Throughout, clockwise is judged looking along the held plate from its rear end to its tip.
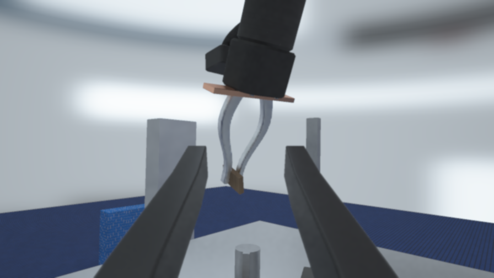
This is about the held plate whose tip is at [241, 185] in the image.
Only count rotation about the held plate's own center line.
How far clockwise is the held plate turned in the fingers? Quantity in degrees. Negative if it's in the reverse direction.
18.9
